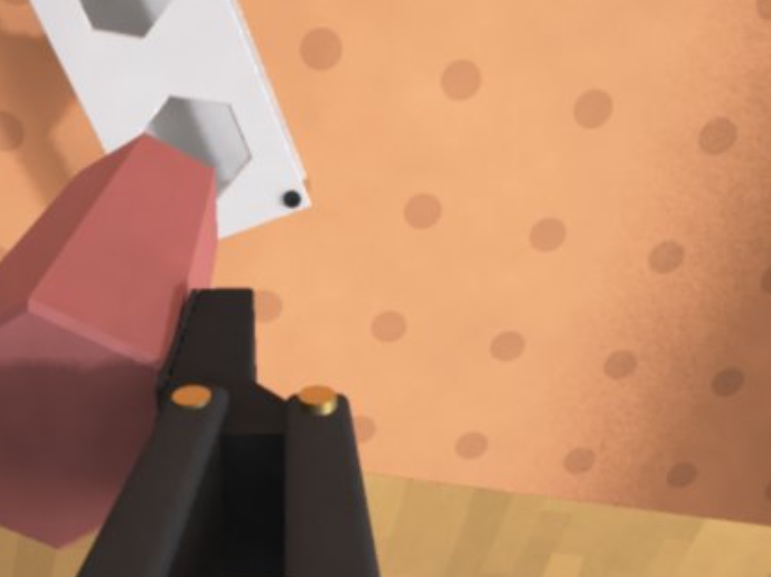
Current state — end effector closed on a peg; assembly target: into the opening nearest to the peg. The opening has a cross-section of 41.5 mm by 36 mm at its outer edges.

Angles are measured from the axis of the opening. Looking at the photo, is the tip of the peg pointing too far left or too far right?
It's pointing too far right.

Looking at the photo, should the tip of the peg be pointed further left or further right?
It should be pointed further left.

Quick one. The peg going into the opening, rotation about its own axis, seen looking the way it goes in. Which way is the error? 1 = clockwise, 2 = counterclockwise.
1

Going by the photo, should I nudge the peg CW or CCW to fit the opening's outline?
Nudge it 20.1° CCW.

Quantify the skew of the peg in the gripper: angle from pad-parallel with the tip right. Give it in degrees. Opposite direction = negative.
-3.5

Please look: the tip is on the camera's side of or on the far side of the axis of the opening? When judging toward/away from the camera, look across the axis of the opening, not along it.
camera's side

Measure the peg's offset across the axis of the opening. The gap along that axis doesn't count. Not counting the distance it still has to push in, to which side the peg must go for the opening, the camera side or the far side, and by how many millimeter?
To the far side, 9 mm.

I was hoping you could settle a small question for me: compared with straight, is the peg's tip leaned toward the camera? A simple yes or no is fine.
No

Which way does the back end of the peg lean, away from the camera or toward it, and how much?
Toward the camera, 5.1 degrees.

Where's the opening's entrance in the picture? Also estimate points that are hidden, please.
[192, 149]

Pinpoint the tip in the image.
[150, 206]

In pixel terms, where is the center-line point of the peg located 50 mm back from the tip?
[120, 271]

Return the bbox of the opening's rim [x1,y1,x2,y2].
[138, 98, 246, 197]

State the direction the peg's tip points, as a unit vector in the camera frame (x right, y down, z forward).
[-0.08, -0.33, 0.94]

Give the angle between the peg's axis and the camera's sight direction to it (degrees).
17.7°

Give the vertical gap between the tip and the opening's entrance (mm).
85 mm

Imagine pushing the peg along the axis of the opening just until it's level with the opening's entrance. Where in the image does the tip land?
[177, 119]
